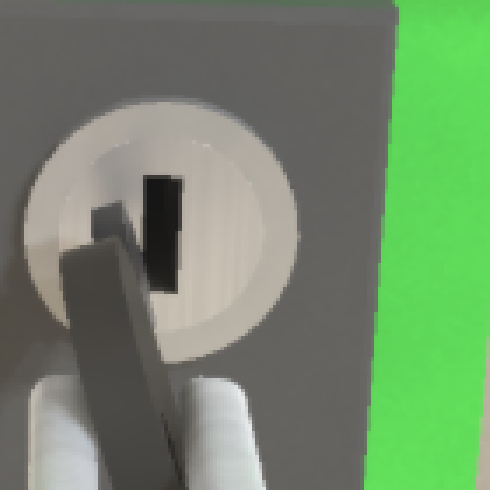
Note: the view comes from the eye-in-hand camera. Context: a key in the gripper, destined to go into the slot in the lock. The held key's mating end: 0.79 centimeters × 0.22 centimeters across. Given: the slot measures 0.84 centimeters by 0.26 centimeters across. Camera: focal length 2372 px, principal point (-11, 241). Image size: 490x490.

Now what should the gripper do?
Turn the key 18 degrees clockwise, as seen from its back end. Move the key 2.7 mm to the right and 1.2 mm further from the camera. Then push it straight in.

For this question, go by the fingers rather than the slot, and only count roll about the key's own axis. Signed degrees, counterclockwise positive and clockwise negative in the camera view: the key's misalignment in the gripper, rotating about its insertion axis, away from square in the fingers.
18°

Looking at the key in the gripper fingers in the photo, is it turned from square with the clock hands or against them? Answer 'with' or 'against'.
against

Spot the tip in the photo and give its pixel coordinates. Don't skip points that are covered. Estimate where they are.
(122, 246)

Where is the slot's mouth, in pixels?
(161, 234)

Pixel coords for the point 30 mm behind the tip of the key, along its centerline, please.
(139, 419)

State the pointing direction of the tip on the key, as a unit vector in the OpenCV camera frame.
[0.02, -0.31, 0.95]

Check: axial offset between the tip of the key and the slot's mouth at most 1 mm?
No

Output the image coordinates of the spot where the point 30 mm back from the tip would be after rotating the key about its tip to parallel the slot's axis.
(139, 419)

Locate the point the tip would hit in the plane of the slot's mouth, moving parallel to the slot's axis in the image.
(120, 222)
